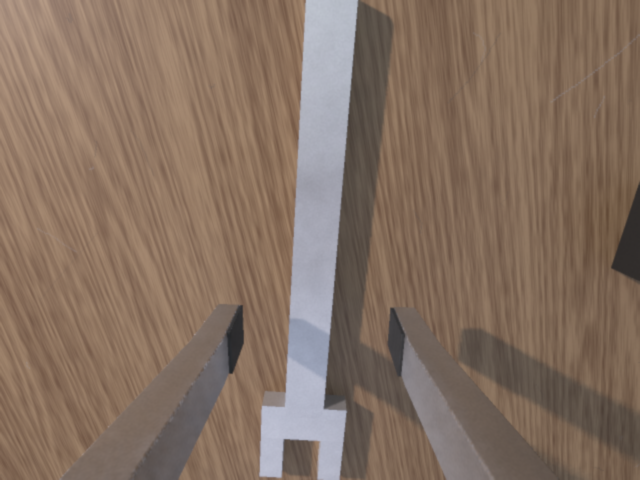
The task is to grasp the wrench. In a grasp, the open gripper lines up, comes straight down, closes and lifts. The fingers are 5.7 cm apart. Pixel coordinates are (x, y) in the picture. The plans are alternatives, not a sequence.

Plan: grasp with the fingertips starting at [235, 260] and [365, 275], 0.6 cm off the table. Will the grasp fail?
No.

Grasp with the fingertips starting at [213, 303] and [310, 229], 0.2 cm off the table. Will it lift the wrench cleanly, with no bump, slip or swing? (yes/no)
no

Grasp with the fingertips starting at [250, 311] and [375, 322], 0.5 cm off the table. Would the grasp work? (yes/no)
yes

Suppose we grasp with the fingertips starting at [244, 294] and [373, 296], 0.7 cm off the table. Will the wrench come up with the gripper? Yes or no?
Yes

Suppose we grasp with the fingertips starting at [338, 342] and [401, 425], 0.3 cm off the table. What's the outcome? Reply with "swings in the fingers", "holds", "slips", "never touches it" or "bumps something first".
bumps something first
